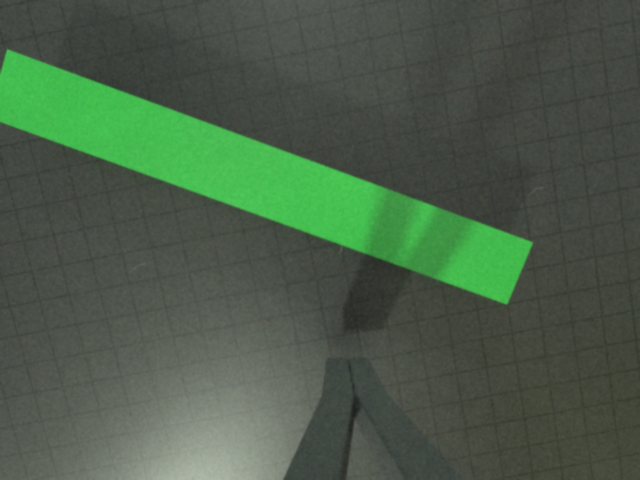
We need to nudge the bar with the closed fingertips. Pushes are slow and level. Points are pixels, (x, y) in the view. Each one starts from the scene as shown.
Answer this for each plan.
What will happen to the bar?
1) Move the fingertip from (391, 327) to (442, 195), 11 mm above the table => It slides, and turns counterclockwise by about 20° (seen from above).
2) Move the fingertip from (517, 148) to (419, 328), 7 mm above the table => It slides, and turns clockwise by about 25° (seen from above).
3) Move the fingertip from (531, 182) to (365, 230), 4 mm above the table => It slides, and turns clockwise by about 15° (seen from above).
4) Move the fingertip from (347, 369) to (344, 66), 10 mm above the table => It slides, and turns counterclockwise by about 40° (seen from above).
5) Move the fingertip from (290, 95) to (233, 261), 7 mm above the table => It slides, and turns counterclockwise by about 20° (seen from above).
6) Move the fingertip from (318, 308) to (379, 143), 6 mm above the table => It slides, and turns counterclockwise by about 25° (seen from above).
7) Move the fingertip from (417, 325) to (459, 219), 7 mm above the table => It slides, and turns counterclockwise by about 15° (seen from above).
